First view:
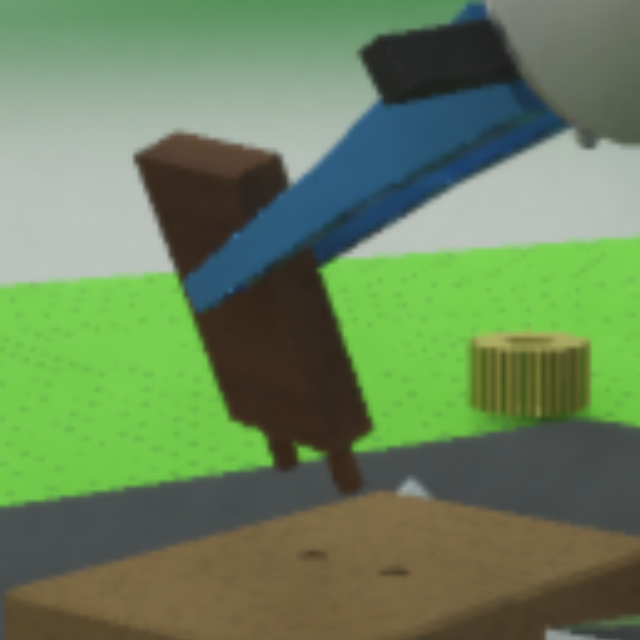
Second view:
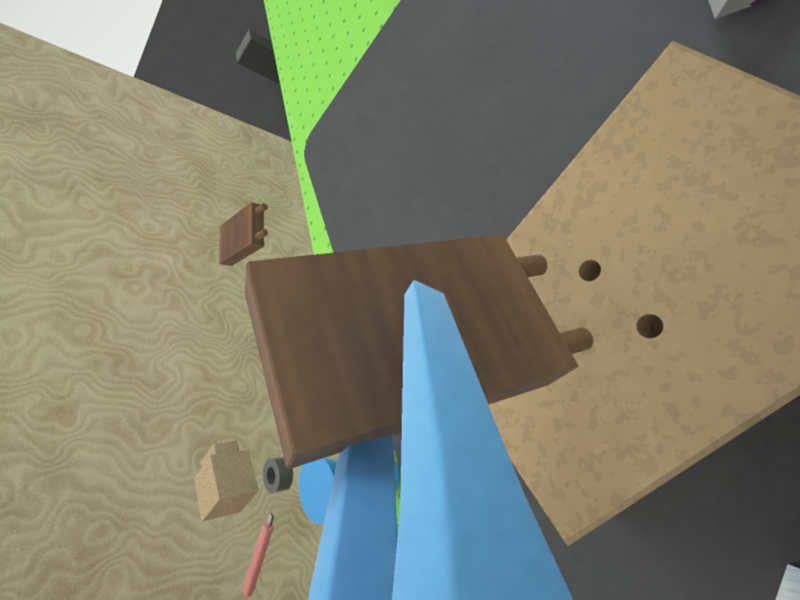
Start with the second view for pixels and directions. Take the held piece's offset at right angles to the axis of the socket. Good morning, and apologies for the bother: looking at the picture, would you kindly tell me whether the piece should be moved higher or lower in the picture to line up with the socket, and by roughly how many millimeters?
Higher, by 4.4 mm
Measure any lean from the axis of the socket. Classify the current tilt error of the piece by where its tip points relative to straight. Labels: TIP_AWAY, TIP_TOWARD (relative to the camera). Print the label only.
TIP_TOWARD
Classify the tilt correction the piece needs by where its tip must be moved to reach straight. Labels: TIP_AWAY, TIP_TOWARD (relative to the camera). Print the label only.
TIP_AWAY
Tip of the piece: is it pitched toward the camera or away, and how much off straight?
Toward, 14°
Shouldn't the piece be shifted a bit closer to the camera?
Yes
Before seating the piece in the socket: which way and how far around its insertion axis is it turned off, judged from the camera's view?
clockwise 14°
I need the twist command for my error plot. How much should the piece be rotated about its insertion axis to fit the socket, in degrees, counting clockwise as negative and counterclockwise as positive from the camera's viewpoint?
14°
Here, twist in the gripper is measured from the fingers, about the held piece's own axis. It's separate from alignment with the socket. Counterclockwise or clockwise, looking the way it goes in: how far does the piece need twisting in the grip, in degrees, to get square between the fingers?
counterclockwise, 18 degrees
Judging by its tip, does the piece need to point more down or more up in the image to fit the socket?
down
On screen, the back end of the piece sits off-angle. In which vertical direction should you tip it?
Up
